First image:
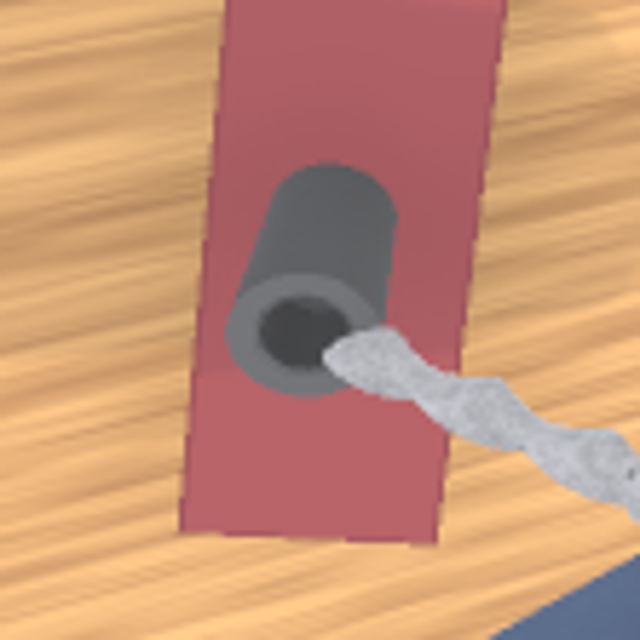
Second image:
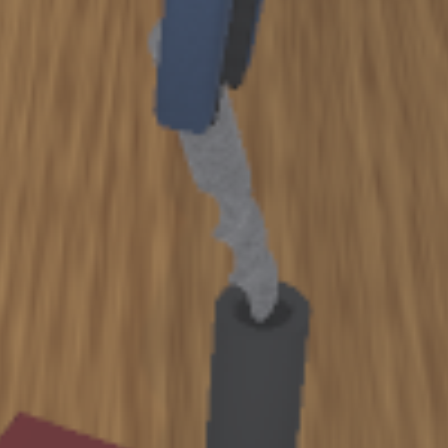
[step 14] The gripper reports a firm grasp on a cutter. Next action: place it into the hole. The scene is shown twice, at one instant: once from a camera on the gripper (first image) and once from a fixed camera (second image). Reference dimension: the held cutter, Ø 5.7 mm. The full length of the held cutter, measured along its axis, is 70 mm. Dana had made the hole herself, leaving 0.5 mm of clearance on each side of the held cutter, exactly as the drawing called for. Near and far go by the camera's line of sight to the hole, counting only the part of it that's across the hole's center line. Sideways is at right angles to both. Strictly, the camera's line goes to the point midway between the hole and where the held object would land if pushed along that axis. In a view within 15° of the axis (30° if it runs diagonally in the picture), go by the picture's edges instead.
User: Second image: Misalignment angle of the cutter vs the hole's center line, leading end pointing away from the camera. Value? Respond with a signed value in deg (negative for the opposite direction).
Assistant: 32

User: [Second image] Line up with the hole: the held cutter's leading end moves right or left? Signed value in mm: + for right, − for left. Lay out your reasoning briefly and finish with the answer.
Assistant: Leading end at (260, 298), hole at (262, 308)
Gap along the axis ≈ 4.6 mm
Pushed straight in, it lands at (257, 328)
Its miss has a component of 3.3 px left
Scale that way ≈ 8.37 px/mm
Offset = 3.3 / 8.37 = 0.4 mm
So: 0.4

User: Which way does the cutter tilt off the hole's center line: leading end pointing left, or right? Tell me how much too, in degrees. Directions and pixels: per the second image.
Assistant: Right, 8°

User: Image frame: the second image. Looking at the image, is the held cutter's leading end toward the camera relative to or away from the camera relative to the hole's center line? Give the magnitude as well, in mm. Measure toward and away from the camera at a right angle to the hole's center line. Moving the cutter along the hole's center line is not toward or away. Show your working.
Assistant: The second image: leading end at (260, 298), hole at (262, 308)
The first image: leading end at (354, 348), hole at (305, 336)
Let g be the gap along the axis, d the offset away from the second image's camera, and s the offset to the right in the second image
s ≈ -0.4 mm
In the second image it looks 1.1 mm out along the axis: 0.78 g + 0.63 d = 1.1
In the first image it looks 3.7 mm across the axis (right is positive): -0.9 d - 0.43 s = 3.7
Solving: g = 4.6 mm, d = -3.9 mm
So: Toward, 3.9 mm
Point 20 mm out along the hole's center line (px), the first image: (286, 417)
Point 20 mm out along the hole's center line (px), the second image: (274, 172)
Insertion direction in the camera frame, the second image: [-0.07, 0.85, 0.52]
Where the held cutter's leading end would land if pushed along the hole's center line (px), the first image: (357, 331)

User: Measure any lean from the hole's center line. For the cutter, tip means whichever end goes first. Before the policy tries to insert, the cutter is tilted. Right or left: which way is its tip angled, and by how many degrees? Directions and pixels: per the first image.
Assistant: Left, 32 degrees

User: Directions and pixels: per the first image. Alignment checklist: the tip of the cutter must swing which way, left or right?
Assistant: right
